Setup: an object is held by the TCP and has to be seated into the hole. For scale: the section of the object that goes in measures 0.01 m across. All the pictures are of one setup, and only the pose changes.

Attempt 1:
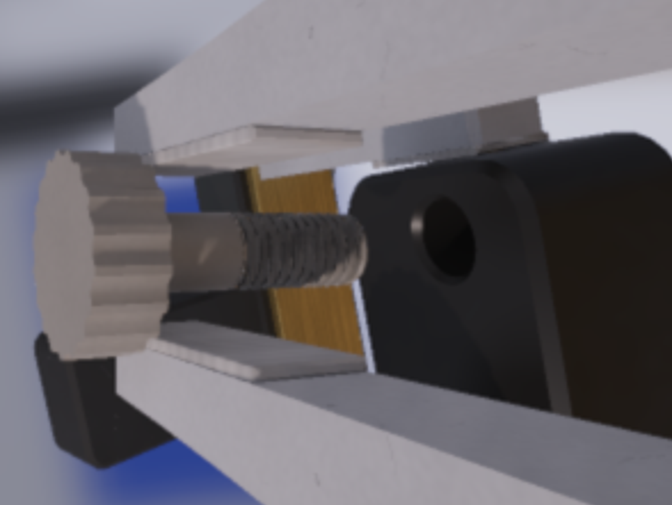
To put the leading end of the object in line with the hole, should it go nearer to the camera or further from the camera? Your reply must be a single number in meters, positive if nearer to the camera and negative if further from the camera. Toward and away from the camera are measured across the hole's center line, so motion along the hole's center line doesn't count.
+0.004
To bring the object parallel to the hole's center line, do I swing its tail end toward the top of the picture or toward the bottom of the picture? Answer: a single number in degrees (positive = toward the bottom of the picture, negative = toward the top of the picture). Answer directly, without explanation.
+10
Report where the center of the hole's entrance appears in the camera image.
(442, 239)

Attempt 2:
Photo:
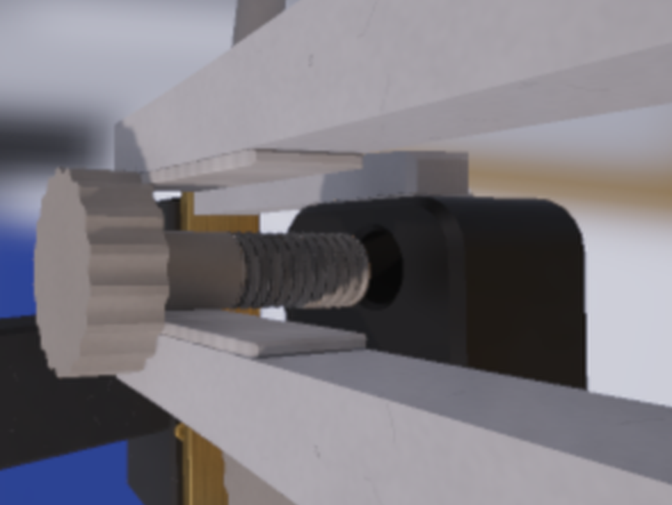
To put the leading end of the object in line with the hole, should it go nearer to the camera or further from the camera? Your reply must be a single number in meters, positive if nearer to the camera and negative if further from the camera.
-0.004
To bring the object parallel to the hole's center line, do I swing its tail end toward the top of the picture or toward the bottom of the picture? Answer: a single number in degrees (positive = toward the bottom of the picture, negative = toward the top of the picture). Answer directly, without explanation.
+1
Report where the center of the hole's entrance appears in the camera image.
(372, 267)

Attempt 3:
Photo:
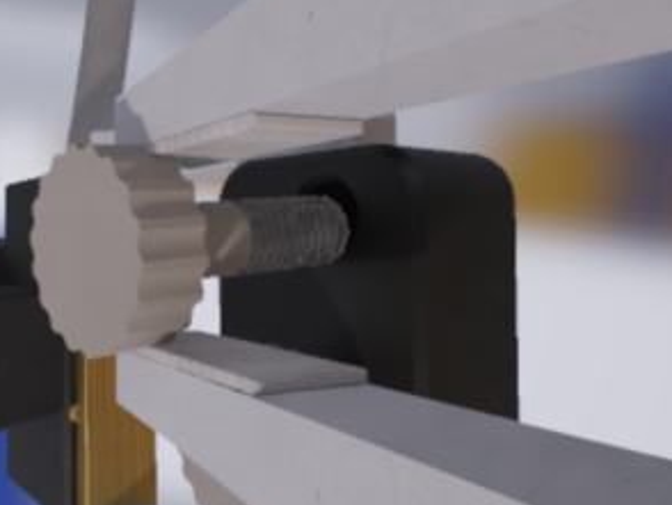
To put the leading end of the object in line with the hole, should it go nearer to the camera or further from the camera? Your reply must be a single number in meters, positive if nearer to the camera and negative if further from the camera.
0.000
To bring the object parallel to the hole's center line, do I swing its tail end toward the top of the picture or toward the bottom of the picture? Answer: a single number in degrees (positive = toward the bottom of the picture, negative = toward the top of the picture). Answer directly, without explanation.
-3
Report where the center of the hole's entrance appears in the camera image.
(323, 218)

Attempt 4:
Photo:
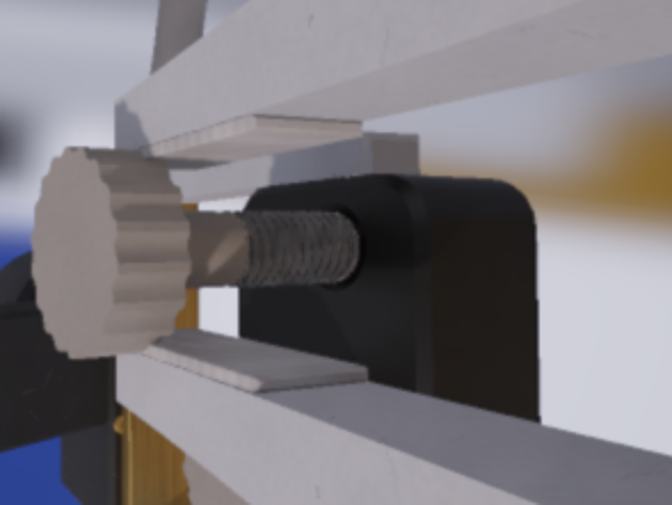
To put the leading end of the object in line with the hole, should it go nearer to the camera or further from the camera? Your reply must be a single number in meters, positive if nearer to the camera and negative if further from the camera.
-0.002
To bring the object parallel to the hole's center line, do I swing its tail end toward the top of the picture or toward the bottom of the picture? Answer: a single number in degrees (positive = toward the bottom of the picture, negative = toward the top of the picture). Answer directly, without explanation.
0
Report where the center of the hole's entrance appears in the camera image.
(332, 246)

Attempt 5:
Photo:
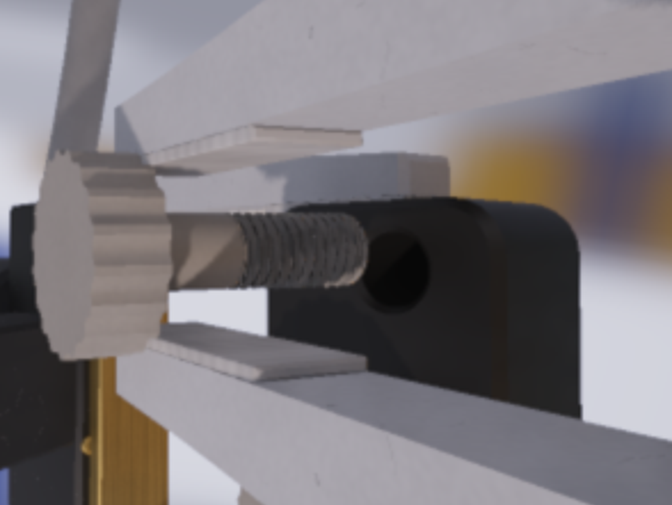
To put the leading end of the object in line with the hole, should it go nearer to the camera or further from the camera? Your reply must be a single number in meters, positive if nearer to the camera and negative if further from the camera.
+0.002
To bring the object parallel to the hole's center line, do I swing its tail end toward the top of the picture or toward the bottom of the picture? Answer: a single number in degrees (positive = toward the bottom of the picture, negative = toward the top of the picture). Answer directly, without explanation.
0
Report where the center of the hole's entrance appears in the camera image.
(389, 269)

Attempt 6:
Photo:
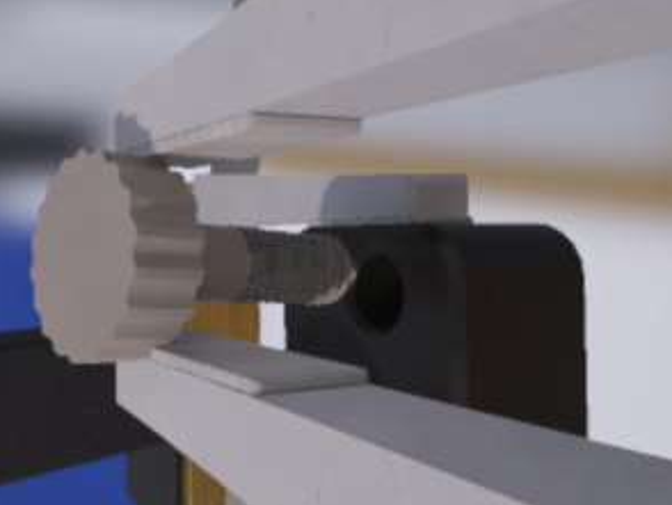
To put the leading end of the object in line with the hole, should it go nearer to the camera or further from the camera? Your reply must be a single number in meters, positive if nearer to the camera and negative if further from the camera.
+0.001
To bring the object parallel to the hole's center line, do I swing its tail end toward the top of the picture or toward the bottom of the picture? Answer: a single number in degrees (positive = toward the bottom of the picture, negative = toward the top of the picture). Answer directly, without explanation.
+3
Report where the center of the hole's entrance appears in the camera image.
(372, 292)

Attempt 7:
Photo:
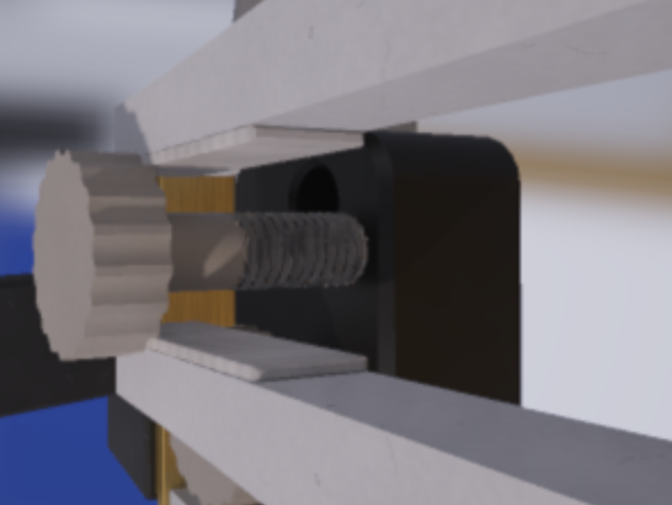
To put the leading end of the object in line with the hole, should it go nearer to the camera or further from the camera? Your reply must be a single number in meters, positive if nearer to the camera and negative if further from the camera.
-0.008
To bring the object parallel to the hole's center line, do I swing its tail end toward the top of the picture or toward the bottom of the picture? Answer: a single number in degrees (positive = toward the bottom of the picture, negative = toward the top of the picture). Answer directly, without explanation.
0
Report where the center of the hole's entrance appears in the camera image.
(312, 203)

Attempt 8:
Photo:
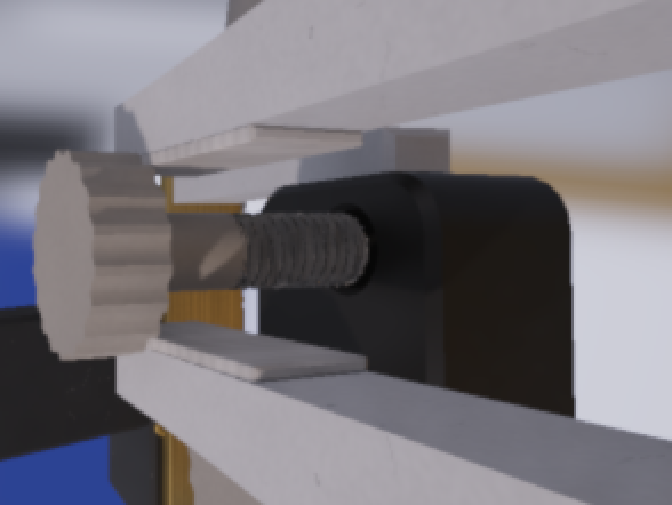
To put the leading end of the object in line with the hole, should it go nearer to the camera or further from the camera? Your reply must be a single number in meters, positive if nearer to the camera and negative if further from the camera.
0.000
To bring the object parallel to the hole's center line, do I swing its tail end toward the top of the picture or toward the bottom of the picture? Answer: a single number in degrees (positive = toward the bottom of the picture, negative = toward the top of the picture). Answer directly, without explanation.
0
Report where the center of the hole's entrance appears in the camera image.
(345, 249)
